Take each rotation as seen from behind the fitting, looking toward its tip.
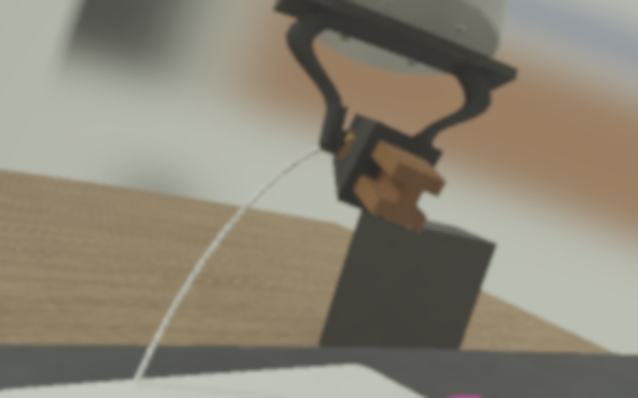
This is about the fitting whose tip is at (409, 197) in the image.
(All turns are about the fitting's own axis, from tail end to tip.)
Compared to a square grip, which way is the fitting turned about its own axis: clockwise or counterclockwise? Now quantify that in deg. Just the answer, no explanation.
Counterclockwise, 6°
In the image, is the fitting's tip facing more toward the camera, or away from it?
Toward
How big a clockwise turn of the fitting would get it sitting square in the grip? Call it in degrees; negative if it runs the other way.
6
